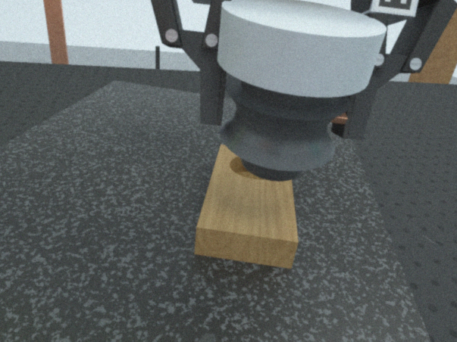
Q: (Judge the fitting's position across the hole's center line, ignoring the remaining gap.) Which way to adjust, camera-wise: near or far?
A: Far.

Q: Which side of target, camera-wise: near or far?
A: Near.

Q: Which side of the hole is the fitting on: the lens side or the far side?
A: the lens side

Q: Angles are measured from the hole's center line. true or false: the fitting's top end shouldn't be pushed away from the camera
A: false

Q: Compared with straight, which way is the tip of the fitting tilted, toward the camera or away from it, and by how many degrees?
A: Away from the camera, 5.8°

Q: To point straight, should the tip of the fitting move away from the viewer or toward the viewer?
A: toward

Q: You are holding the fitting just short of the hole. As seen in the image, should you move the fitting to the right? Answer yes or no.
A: No

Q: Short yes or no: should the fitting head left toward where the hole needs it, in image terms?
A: Yes
